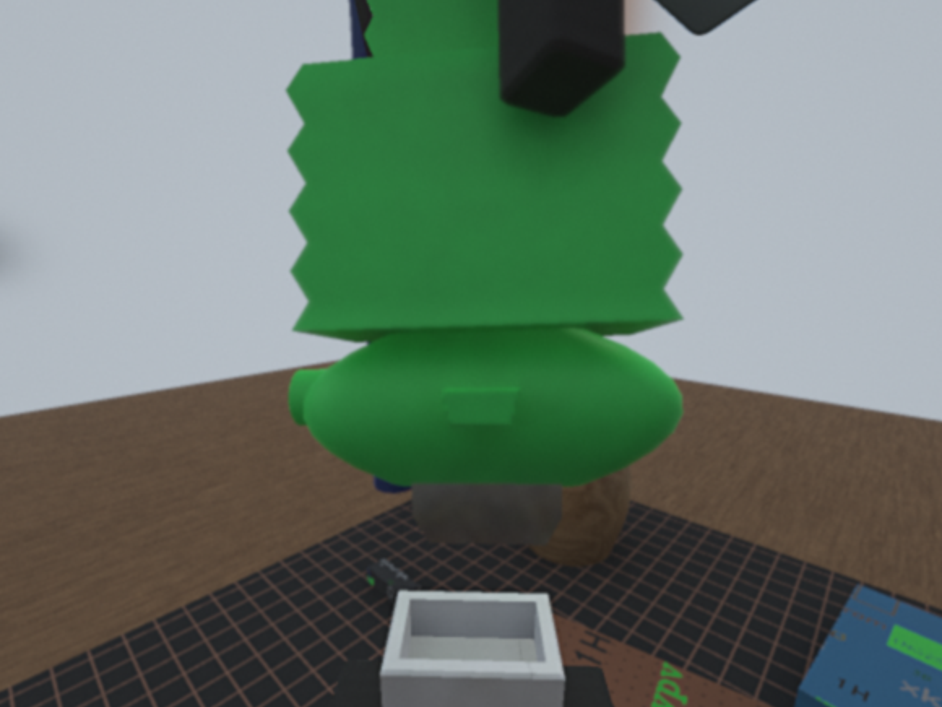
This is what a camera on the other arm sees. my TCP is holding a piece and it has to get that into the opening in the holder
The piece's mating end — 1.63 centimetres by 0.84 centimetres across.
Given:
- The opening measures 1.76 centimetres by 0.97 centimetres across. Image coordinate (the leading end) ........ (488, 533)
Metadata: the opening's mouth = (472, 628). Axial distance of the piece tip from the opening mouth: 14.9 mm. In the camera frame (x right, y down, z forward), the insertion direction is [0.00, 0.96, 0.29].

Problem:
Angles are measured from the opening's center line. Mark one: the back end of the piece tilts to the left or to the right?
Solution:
left

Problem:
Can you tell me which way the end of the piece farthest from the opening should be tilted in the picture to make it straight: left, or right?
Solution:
Right

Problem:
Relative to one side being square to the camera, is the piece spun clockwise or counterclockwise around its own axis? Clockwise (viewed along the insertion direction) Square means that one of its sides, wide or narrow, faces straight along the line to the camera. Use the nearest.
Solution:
clockwise

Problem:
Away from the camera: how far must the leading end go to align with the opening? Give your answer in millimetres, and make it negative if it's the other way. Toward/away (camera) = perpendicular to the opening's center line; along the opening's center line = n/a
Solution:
1

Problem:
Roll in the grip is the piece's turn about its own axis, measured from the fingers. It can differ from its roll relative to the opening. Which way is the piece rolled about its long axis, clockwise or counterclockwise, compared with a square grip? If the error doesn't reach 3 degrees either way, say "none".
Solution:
clockwise

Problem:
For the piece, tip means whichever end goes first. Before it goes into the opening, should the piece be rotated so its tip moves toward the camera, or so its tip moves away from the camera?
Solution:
It should be rotated so its tip moves away from the camera.

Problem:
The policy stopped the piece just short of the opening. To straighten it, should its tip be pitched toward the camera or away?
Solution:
Its tip should be pitched away from the camera.

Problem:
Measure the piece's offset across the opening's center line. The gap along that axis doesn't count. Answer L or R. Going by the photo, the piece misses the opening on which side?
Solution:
R

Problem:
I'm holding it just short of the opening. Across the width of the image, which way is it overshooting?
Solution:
To the right.

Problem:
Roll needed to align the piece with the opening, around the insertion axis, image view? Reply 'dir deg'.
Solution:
ccw 4.0

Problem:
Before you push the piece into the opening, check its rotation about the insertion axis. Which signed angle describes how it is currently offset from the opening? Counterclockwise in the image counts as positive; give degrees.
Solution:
-4.0°
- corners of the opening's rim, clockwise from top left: (409, 598), (536, 601), (546, 662), (398, 658)
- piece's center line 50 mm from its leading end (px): (480, 104)
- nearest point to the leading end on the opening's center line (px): (473, 528)
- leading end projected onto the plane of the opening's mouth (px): (486, 634)
